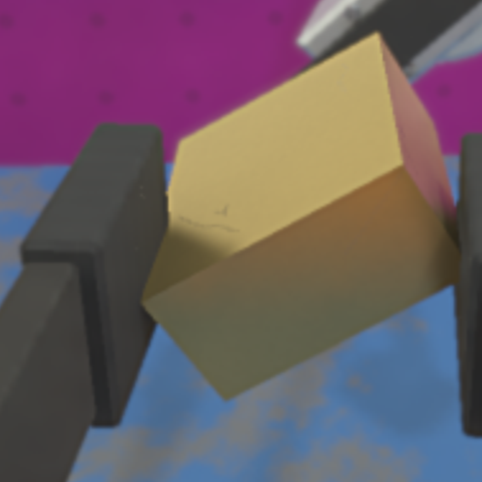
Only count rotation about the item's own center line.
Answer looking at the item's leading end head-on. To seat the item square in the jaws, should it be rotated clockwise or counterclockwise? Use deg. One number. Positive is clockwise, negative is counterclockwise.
-30

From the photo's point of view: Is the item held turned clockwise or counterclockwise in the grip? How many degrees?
30° counterclockwise
